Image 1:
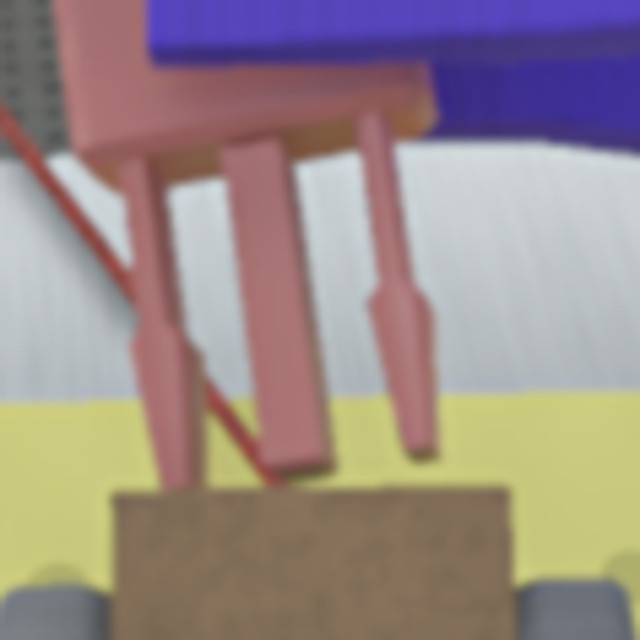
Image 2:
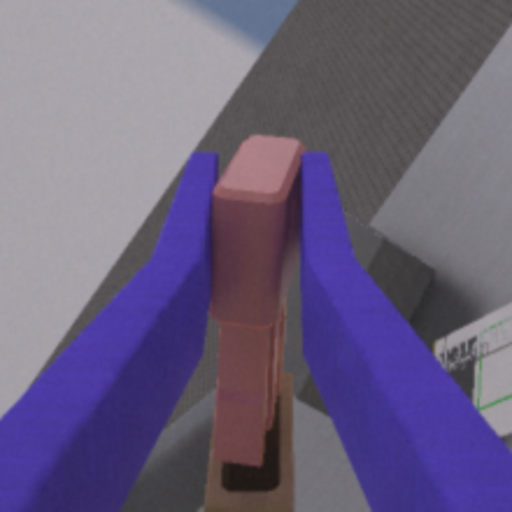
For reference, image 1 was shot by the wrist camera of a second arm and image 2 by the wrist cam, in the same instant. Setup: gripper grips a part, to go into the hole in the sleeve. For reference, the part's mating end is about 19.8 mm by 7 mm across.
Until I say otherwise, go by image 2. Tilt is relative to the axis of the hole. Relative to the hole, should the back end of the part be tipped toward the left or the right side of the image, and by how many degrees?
Toward the left side, 2 degrees
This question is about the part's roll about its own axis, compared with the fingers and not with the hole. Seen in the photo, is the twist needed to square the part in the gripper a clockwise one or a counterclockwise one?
It's a counterclockwise twist.
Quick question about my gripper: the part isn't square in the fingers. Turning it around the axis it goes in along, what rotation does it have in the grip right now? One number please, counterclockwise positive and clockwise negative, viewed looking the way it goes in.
-9°
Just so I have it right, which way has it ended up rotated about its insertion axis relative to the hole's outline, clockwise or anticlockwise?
Clockwise
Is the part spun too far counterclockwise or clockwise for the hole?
Clockwise
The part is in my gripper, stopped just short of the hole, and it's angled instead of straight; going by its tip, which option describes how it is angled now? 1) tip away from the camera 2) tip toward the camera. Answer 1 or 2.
2
